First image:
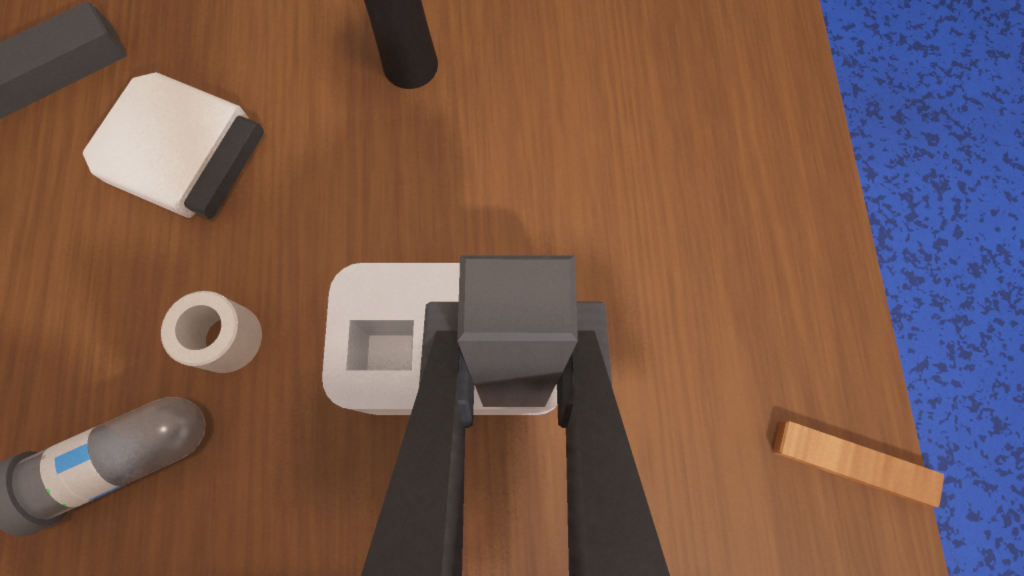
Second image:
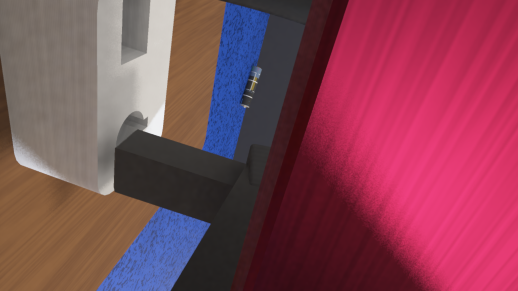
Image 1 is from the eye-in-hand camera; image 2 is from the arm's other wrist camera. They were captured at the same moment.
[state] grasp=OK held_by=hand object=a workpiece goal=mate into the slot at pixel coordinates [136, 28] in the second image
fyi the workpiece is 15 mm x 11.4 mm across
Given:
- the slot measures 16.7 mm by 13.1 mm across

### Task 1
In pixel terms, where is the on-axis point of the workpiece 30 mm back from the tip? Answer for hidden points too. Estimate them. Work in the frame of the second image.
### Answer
(222, 191)

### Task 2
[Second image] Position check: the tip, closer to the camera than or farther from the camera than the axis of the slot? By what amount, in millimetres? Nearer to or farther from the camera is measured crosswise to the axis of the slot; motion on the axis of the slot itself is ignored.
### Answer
farther, 8.2 mm

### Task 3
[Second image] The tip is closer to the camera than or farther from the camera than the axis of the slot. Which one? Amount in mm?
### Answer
farther, 8.2 mm

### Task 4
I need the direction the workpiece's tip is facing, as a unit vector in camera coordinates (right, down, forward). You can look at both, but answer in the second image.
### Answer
[-0.95, -0.30, 0.05]

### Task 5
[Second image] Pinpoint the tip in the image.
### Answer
(123, 159)

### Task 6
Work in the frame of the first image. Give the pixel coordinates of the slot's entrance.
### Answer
(380, 345)

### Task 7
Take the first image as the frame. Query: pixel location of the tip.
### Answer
(514, 383)

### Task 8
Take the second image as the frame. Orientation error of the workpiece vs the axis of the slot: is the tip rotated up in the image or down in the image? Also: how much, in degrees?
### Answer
down, 1 degree

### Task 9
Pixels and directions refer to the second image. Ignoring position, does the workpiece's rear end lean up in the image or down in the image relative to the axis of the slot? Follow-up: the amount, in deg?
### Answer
up, 1 degree

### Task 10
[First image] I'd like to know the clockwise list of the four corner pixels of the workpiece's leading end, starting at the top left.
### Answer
(487, 364), (540, 364), (541, 403), (486, 403)

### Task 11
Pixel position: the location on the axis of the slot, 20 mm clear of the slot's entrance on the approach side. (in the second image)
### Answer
(206, 50)

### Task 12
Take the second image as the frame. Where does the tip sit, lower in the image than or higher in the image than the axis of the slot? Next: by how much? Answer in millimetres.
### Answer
lower, 35.0 mm

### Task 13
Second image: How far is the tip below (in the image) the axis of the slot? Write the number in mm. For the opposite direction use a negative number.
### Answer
35.0

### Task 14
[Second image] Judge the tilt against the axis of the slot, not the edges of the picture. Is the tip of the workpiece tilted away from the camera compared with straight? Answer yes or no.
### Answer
no

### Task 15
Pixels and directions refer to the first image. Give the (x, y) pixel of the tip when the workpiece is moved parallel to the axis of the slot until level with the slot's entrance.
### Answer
(514, 385)

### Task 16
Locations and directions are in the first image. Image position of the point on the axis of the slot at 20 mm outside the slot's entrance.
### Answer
(361, 330)

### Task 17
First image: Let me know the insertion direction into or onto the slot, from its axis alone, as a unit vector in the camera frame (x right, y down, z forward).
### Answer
[0.00, 0.25, 0.97]

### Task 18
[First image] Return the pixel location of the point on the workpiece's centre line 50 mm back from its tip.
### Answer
(515, 338)

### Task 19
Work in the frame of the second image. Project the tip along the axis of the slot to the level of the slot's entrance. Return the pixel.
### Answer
(110, 154)
